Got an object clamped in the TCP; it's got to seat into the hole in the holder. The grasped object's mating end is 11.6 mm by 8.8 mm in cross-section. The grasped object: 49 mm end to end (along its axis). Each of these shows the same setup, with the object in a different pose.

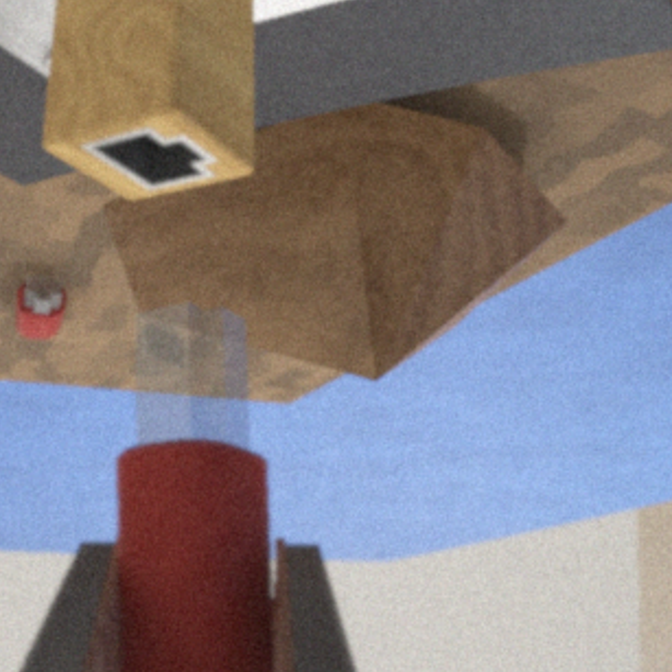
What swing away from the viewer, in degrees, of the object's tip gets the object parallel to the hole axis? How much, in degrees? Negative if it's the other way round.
-3
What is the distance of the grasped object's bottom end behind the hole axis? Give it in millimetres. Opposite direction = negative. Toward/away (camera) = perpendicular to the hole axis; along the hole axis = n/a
1.6
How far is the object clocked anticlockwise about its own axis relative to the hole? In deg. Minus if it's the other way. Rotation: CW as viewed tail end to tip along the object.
1
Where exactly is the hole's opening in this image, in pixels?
[149, 160]
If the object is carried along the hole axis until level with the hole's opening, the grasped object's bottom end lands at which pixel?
[194, 167]
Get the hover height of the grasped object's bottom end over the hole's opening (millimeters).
18.4

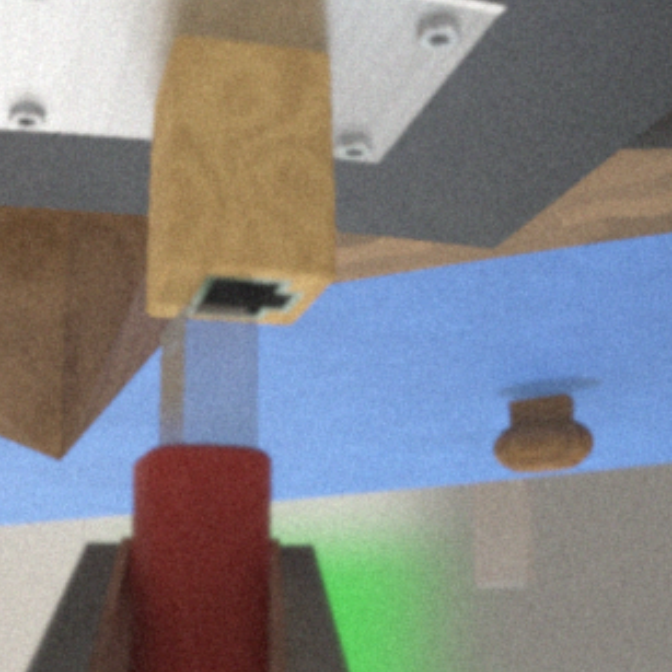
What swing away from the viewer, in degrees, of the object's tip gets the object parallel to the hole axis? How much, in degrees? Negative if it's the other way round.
0
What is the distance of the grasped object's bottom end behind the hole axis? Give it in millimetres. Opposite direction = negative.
-0.3
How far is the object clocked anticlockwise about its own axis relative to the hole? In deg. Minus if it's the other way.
-5
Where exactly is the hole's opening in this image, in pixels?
[236, 298]
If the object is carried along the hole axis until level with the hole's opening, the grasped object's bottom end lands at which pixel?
[203, 296]
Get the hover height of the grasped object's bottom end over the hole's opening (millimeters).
2.6

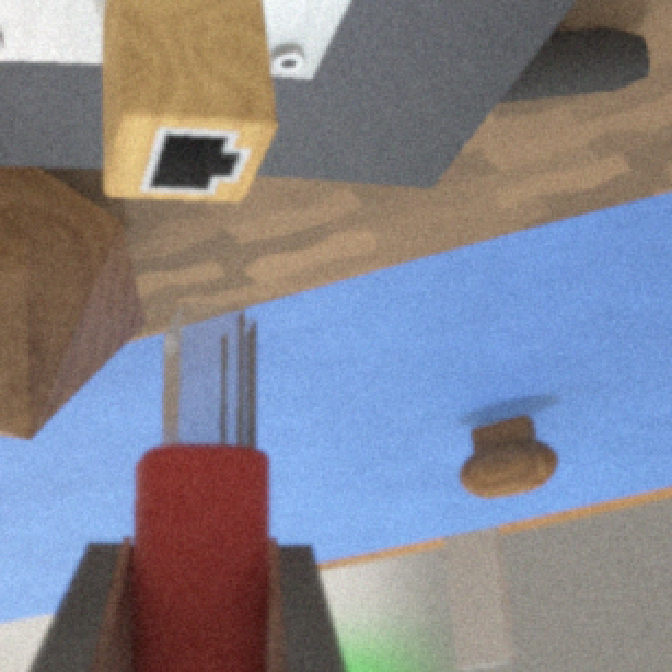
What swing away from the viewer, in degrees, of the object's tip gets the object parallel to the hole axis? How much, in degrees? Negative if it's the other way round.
6
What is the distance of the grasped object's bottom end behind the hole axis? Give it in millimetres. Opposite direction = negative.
-1.7
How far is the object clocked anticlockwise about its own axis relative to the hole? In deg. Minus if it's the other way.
0
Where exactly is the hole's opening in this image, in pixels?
[187, 162]
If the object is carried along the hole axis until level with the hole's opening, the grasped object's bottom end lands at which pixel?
[191, 154]
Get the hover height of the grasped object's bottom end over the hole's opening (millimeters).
21.1

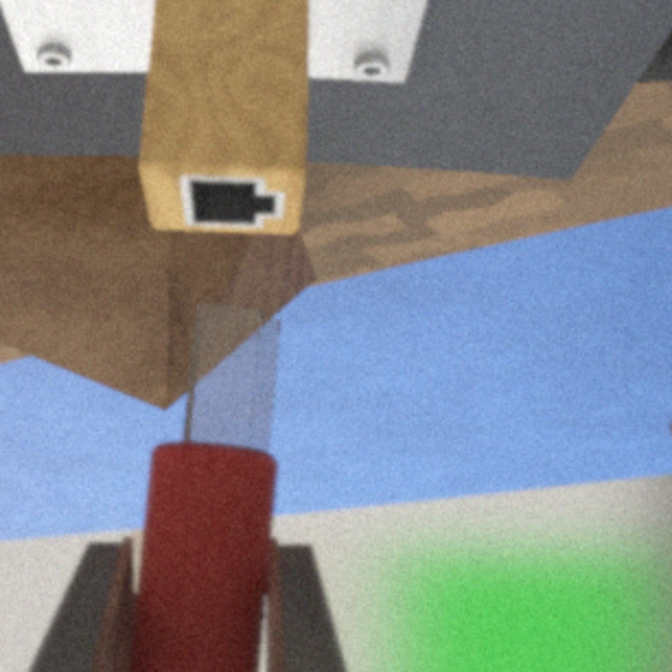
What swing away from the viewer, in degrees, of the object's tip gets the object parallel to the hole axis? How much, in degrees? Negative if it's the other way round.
0
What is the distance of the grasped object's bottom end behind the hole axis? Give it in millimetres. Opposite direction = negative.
-0.8
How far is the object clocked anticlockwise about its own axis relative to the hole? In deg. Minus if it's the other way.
0
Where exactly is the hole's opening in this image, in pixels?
[223, 202]
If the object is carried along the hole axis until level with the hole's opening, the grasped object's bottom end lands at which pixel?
[235, 200]
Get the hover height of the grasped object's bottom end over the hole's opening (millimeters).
14.2

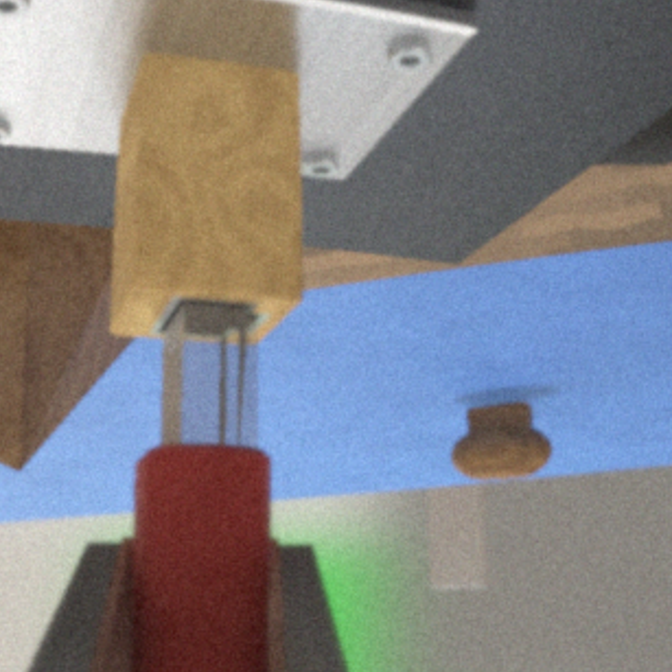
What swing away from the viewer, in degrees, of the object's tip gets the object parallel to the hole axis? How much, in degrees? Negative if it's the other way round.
0
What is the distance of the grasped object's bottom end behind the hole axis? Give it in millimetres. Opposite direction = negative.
-0.2
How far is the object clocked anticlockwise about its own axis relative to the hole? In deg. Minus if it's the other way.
0
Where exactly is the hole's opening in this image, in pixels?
[201, 319]
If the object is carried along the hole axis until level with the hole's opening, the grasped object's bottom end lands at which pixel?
[203, 318]
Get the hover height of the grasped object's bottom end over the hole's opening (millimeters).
0.2

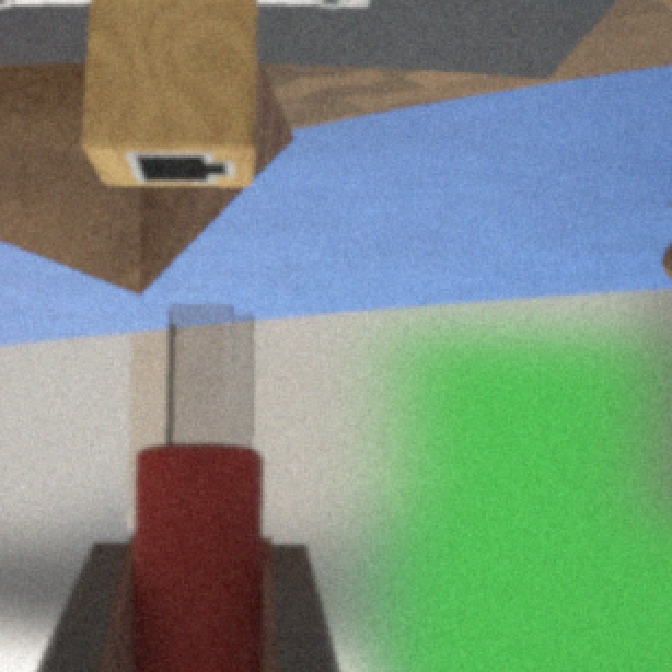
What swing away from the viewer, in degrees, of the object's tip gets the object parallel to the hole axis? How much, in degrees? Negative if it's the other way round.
-12
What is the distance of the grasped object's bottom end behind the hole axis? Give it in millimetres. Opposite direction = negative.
0.1
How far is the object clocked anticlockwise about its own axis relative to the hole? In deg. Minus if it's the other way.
0
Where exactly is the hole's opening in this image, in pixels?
[173, 168]
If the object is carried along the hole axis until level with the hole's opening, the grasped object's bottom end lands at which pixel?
[206, 169]
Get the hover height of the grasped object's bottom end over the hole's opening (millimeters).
16.7

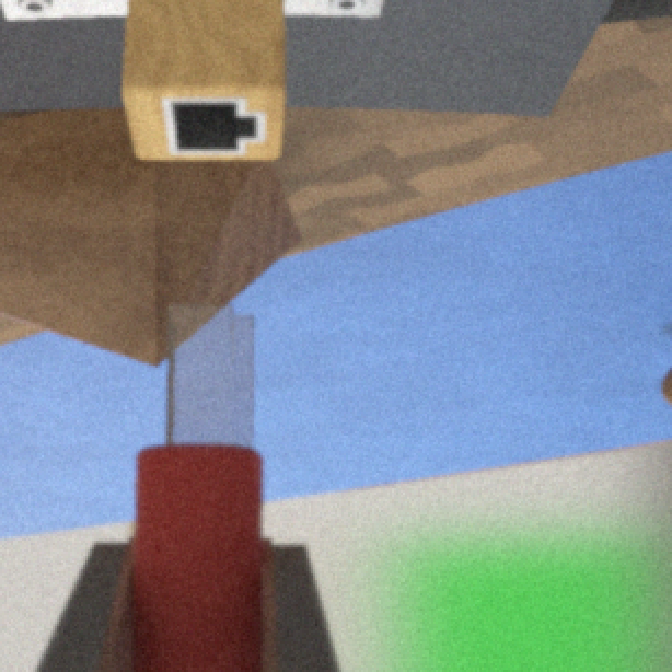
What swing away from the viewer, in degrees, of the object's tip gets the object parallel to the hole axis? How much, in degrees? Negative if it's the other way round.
0
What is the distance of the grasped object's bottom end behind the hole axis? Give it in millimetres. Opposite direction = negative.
0.0
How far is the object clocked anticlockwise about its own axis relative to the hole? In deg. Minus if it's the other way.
0
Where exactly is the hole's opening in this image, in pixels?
[206, 127]
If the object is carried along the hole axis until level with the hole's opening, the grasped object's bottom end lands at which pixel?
[206, 127]
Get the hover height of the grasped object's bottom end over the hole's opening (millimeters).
23.3

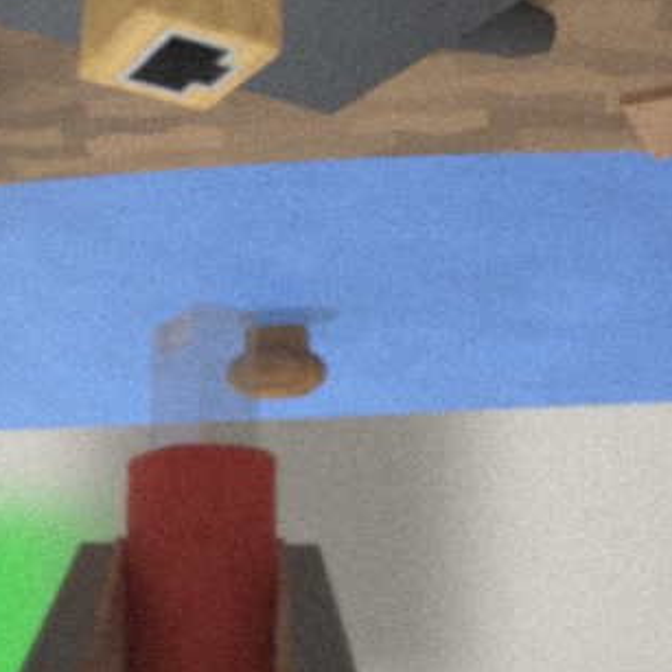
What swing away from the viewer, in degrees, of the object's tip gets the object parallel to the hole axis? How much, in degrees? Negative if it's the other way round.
-1
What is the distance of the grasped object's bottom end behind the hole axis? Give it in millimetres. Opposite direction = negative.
2.3
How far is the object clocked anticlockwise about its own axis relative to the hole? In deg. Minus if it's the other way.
0
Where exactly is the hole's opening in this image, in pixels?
[176, 64]
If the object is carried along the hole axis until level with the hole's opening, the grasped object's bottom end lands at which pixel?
[211, 75]
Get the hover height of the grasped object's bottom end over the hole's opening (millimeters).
29.9
